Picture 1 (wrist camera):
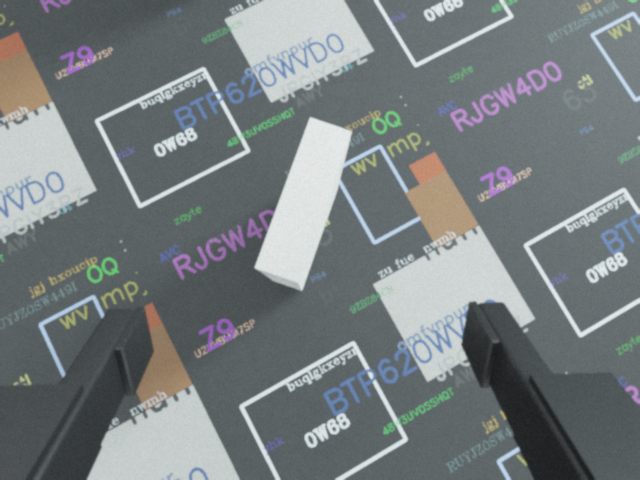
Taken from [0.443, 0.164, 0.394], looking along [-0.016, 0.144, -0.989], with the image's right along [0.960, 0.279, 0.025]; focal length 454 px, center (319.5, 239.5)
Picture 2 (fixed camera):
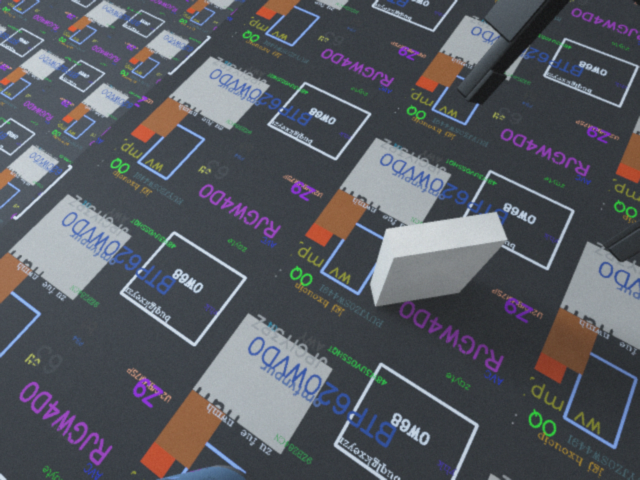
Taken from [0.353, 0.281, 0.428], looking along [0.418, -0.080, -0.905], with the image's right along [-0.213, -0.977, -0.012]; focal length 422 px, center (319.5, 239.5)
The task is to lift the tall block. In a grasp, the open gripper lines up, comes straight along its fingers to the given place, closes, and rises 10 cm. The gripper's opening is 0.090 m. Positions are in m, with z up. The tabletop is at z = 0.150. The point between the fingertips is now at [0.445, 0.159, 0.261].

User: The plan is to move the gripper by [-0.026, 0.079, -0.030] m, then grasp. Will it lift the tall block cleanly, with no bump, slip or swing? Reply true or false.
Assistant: false
